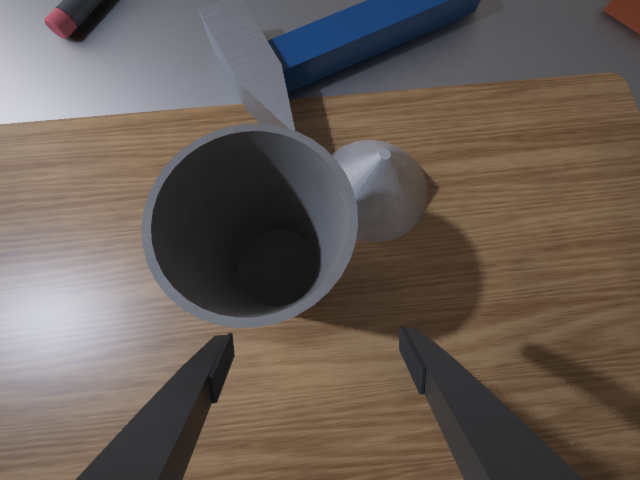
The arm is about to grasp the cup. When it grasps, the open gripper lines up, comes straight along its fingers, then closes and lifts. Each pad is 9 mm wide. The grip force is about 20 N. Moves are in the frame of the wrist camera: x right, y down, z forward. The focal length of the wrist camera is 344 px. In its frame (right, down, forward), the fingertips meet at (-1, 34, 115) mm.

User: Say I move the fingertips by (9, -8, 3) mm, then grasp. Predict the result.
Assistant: The fingers miss it, and close on air.

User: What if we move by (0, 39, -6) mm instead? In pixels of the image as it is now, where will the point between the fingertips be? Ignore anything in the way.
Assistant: (316, 469)

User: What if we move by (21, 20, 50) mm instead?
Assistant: (360, 351)
